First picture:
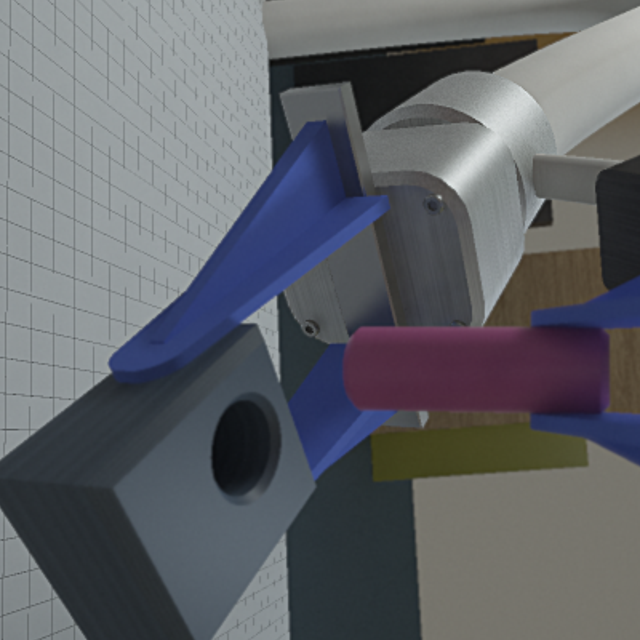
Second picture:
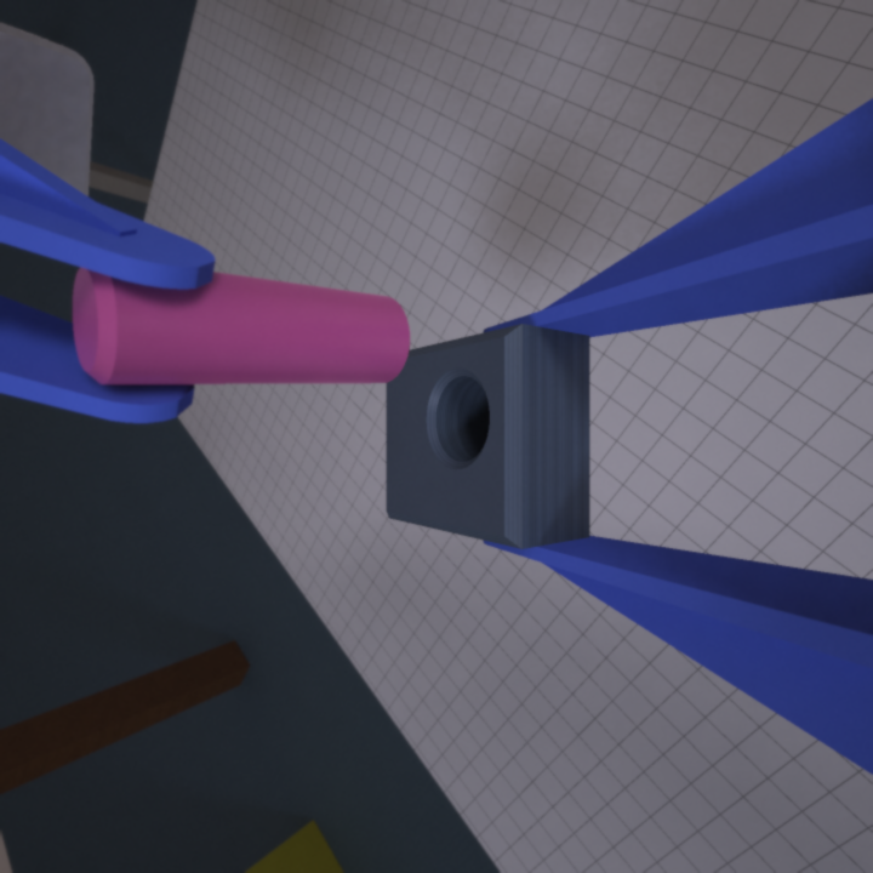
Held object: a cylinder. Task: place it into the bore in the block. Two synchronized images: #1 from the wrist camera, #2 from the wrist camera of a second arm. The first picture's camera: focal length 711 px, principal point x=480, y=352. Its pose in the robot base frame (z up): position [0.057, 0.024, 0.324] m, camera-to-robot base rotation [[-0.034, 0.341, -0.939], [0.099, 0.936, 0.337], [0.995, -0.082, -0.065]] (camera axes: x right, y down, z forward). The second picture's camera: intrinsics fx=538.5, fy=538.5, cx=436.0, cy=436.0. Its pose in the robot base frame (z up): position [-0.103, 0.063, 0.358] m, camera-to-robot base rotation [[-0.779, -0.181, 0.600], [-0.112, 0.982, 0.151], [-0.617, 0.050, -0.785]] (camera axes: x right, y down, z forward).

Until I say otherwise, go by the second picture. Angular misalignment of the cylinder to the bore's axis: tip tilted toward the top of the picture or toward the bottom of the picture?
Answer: up
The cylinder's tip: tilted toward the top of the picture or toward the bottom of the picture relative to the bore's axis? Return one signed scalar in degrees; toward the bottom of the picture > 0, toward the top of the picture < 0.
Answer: -3
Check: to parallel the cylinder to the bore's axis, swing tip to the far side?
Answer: no
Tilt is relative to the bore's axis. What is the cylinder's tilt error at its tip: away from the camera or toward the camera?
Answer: The tip is off by 8° away from the camera.
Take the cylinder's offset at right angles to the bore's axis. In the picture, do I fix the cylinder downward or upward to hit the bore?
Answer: Fix it downward in the picture.
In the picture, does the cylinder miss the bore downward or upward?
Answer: It misses upward in the picture.
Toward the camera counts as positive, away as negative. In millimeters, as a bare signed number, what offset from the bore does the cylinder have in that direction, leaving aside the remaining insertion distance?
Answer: 6.0
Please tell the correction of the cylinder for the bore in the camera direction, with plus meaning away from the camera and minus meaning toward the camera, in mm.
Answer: +6.0 mm
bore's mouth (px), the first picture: x=248, y=448
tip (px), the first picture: x=354, y=368
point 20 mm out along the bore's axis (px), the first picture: x=357, y=455
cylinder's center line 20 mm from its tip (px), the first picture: x=480, y=369
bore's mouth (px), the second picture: x=455, y=418
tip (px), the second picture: x=387, y=340
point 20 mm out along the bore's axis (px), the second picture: x=359, y=416
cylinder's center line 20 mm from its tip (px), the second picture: x=264, y=332
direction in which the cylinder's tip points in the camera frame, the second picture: [0.71, -0.07, 0.70]
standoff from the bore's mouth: 19.1 mm
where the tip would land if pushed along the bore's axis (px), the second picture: x=482, y=352
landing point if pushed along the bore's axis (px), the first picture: x=251, y=366
